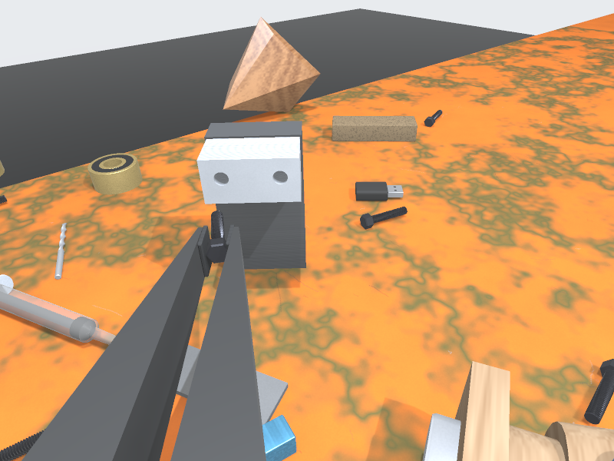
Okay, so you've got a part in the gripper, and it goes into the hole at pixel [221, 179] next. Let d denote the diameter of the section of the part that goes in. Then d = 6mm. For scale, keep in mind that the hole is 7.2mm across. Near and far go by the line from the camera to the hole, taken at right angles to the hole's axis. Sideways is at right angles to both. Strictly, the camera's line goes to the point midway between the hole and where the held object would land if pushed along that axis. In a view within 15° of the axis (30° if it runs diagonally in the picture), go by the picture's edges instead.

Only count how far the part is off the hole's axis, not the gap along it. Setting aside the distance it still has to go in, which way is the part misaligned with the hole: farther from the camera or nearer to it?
Farther
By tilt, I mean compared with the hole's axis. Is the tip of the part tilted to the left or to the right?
The tip is tilted to the left.
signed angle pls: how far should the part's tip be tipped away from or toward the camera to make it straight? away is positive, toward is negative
-9°
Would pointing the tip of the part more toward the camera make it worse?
No
